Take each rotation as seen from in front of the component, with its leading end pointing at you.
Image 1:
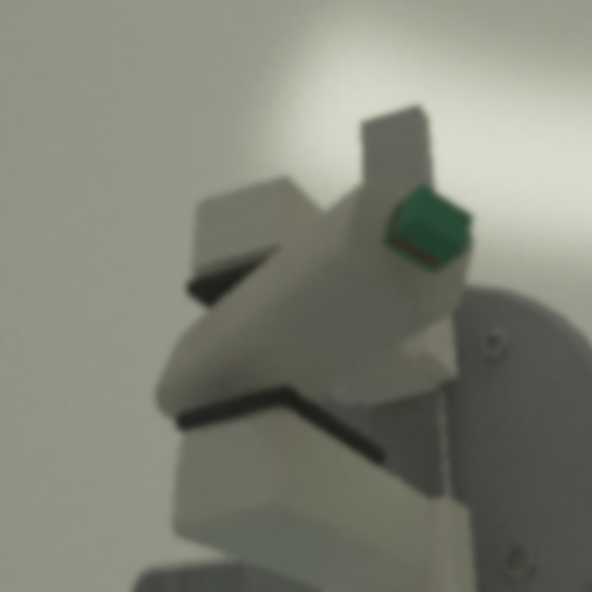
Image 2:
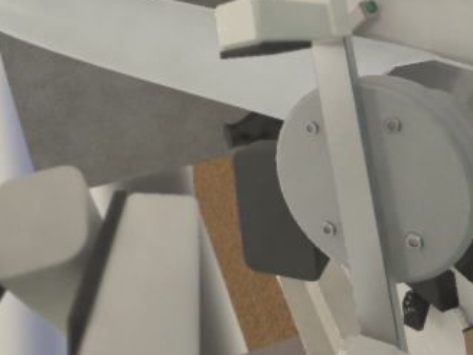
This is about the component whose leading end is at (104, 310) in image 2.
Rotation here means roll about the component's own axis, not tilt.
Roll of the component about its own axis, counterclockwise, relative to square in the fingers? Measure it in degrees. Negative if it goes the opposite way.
-17
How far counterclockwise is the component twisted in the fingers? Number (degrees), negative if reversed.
-17
